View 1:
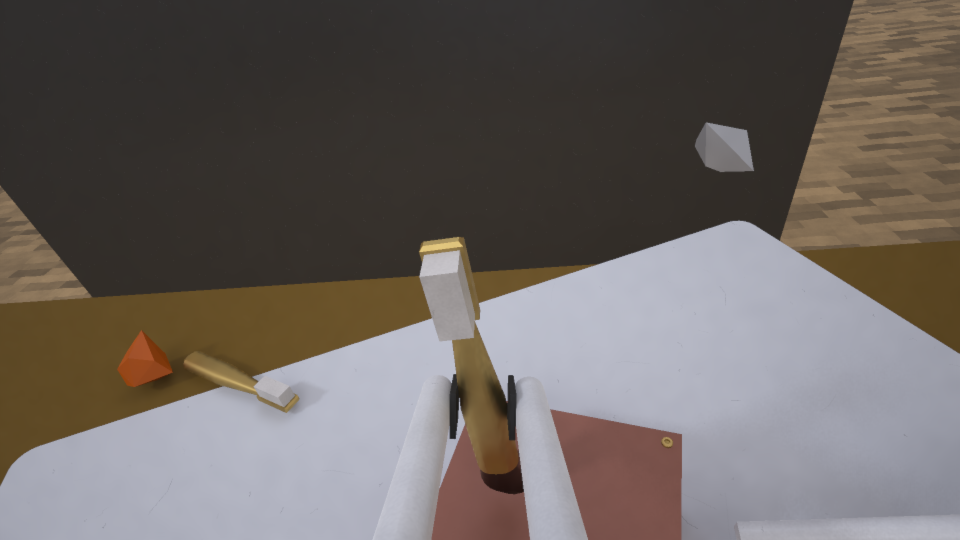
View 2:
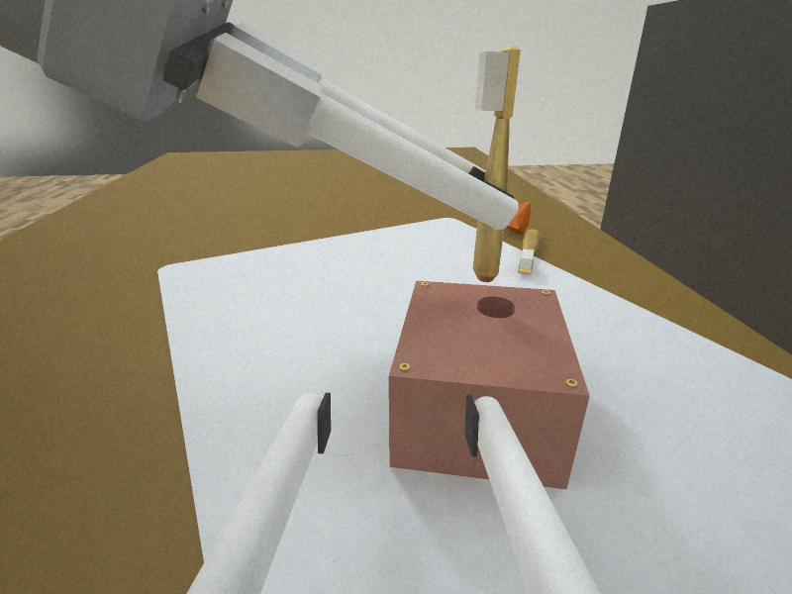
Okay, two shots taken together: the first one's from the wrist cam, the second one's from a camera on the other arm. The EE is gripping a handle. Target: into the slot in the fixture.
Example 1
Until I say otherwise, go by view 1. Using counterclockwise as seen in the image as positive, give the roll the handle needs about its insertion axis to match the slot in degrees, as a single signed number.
-17

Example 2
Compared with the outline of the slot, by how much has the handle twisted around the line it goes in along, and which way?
Anticlockwise, 17°.

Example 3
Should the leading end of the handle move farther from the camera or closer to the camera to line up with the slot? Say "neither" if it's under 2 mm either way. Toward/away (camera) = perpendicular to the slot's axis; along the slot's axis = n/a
farther

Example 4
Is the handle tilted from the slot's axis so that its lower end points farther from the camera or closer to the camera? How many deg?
closer, 2°

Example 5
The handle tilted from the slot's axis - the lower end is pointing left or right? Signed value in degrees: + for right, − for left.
+2

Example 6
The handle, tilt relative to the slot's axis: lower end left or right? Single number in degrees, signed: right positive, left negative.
+2
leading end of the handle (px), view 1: (499, 465)
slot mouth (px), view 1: (508, 470)
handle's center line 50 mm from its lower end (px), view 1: (475, 373)
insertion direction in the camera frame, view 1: [0.13, 0.78, 0.61]
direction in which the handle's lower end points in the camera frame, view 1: [0.17, 0.80, 0.58]
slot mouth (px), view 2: (495, 306)
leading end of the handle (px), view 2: (484, 278)
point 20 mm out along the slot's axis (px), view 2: (500, 269)
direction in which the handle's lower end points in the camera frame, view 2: [-0.02, 0.91, 0.41]
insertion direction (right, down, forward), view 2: [0.00, 0.89, 0.46]
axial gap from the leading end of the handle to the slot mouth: 14.8 mm
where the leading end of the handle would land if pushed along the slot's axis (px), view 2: (481, 305)
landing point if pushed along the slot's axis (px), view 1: (503, 486)
